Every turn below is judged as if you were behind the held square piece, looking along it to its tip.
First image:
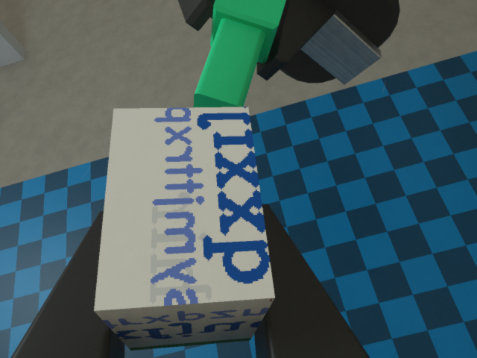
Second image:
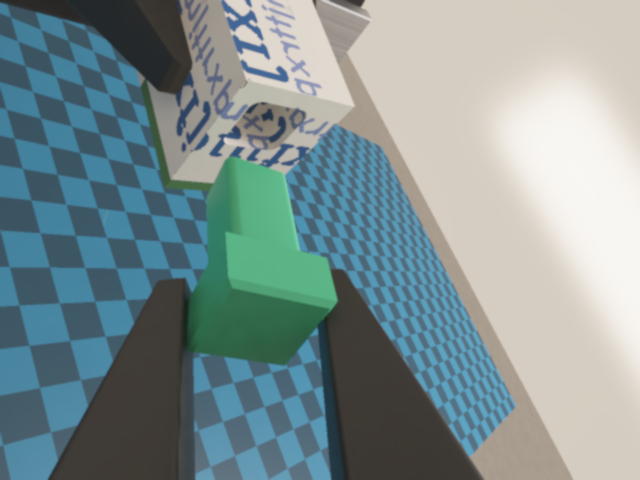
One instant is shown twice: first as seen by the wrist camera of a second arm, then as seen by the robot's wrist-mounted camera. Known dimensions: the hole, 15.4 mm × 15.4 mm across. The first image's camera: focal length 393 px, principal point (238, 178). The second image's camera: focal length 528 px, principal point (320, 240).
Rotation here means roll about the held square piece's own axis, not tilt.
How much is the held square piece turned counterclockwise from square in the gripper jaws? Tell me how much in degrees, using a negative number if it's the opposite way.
-26.5
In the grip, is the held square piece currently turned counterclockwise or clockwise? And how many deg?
Clockwise, 26.5 degrees
